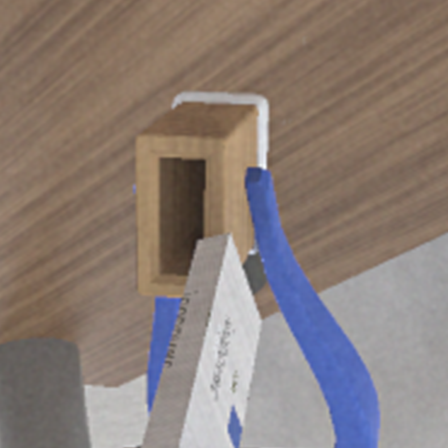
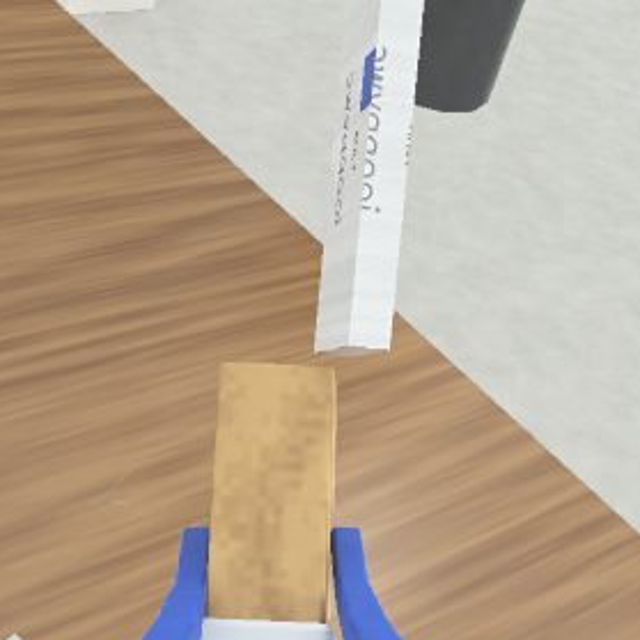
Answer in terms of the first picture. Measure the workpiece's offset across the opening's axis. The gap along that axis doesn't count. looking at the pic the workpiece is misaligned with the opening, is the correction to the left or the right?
to the left
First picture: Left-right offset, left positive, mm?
-10.2 mm
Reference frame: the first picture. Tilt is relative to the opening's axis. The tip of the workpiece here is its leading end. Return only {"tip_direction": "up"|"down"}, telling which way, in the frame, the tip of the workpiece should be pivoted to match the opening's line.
{"tip_direction": "down"}
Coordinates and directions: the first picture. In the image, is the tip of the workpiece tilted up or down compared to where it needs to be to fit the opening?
up
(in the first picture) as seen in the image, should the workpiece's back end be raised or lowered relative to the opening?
it should be raised.
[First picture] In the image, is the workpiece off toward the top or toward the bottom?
Bottom
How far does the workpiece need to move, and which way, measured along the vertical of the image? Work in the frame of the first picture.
9.8 mm toward the top
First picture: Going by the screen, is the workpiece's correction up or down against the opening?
The correction is up on the screen.
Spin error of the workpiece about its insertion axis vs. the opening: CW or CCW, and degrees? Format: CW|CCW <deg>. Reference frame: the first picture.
CCW 17
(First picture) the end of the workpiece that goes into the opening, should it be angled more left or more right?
right
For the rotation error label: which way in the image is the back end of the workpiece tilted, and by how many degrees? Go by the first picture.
Right, 3°
